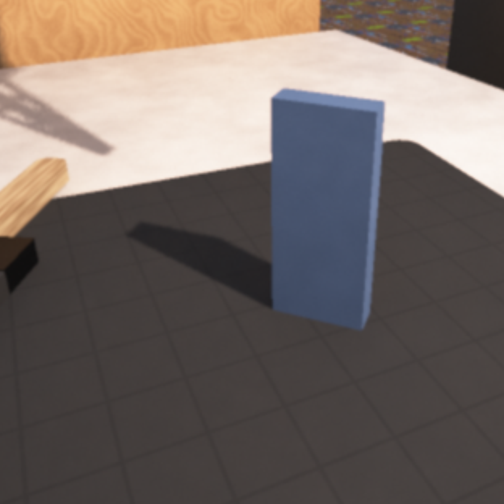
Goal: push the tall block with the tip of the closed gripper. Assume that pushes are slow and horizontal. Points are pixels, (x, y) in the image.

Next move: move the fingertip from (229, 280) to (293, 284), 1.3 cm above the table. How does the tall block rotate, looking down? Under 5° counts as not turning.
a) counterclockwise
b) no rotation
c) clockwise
b
